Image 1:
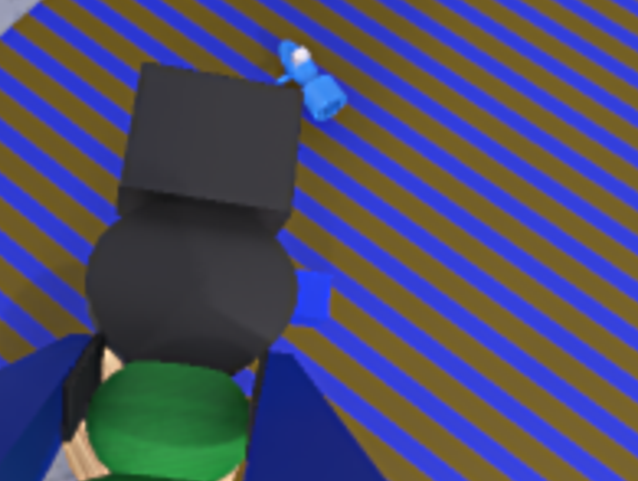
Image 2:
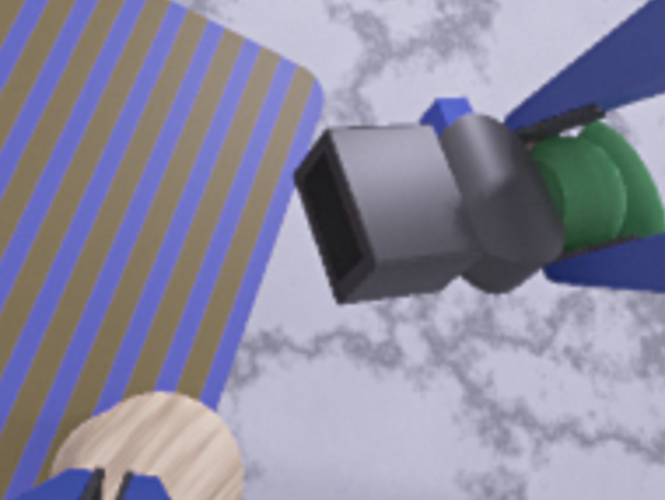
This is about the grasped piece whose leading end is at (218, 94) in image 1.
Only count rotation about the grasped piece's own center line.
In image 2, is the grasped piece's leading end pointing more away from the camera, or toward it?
Toward
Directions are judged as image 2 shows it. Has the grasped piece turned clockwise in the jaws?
No
